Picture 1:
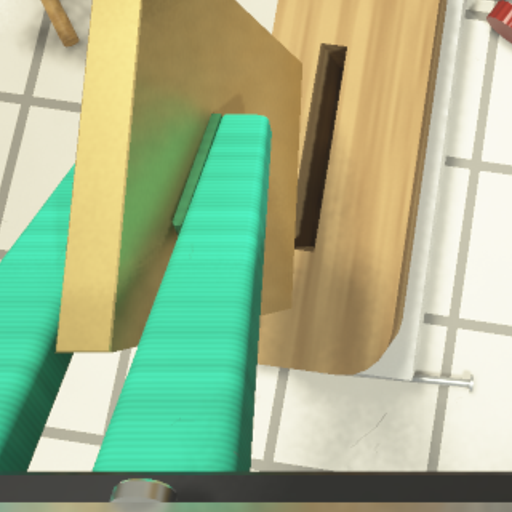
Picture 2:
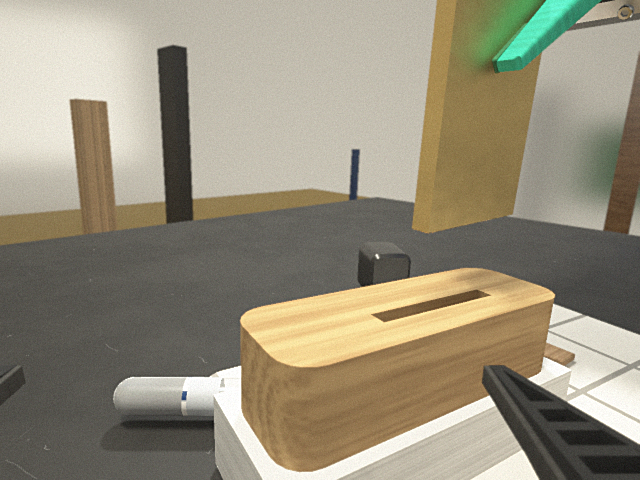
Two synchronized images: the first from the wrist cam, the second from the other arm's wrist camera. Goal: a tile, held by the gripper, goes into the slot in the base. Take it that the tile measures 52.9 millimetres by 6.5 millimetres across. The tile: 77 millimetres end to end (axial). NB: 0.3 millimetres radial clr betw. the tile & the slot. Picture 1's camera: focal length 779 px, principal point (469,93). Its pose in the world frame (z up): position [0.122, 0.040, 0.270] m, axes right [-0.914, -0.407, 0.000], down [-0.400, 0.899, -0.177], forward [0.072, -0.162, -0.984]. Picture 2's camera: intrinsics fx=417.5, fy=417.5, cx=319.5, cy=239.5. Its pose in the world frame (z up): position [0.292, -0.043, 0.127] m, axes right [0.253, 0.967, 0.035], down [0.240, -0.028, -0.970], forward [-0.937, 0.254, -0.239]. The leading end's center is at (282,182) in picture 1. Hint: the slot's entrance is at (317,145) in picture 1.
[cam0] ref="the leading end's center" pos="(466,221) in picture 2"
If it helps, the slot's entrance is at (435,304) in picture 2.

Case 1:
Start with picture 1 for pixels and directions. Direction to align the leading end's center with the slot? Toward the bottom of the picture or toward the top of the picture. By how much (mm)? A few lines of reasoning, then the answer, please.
Leading end at (282,182), slot at (317,145)
Gap along the axis ≈ 29.6 mm
Pushed straight in, it lands at (310,189)
Its miss has a component of 44.7 px toward the bottom of the picture
Scale that way ≈ 3.91 px/mm
Offset = 44.7 / 3.91 = 11.4 mm
Answer: up, 11.4 mm
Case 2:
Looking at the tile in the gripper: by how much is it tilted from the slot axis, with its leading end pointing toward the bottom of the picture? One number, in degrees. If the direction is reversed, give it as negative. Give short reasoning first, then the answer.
Leading end at (282,182)
50 mm back along its center line: (192,152)
If it were straight, that would be at (206,161)
The difference has a component of 8.8 px toward the top of the picture
At about 6.48 px/mm, that's 8.8 / 6.48 = 1.4 mm
Its rear end leans asin(1.4 / 50) = 2° that way, so its leading end points toward the bottom of the picture
Answer: 2
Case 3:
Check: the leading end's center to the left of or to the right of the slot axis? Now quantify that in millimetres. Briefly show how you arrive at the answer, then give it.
Leading end at (282,182), slot at (317,145)
Gap along the axis ≈ 29.6 mm
Pushed straight in, it lands at (310,189)
Its miss has a component of 5.8 px to the left
Scale that way ≈ 3.91 px/mm
Offset = 5.8 / 3.91 = 1.5 mm
Answer: left, 1.5 mm
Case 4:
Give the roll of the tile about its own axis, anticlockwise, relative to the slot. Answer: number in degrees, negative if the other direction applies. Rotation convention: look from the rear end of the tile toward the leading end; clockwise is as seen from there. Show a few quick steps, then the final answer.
Across its leading end, its midline runs from (276,308) to (288,64)
Matched to the slot, that would run from (260,307) to (303,64)
So it's rolled about 7° anticlockwise
Answer: 7
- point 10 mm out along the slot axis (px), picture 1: (309,140)
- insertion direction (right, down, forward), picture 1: [0.00, 0.18, 0.98]
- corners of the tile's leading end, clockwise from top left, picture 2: (411,228), (497,211), (512,214), (428,233)
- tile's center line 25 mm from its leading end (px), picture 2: (477,149)
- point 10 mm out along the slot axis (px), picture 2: (438,277)
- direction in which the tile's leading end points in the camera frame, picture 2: [-0.04, 0.96, 0.29]
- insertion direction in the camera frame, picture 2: [-0.04, 0.97, 0.24]
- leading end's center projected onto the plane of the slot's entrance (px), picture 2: (457,298)
